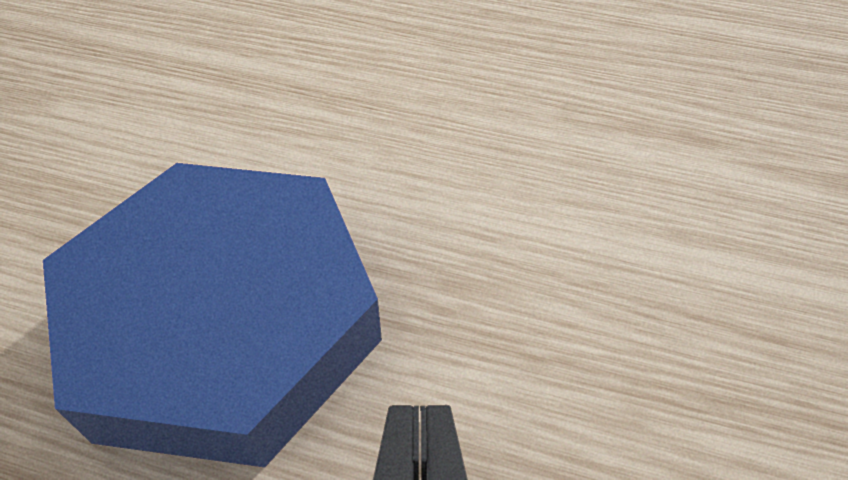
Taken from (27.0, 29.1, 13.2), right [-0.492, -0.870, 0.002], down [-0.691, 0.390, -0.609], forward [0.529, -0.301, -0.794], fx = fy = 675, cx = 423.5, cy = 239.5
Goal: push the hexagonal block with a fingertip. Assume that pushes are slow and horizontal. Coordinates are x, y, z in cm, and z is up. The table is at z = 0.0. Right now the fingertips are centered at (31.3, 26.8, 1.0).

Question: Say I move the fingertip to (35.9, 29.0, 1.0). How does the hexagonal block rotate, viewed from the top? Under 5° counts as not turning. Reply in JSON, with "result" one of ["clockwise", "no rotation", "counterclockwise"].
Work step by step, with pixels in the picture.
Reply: The push goes from (419, 427) to (221, 298).
In the picture, it goes mostly left.
The center of mass is at (216, 301). Projected to the push's height, it's at (214, 296).
The push's line passes through the center of mass.
Pushing left, through the center of mass, slides it with almost no turn.
Answer: {"result": "no rotation"}
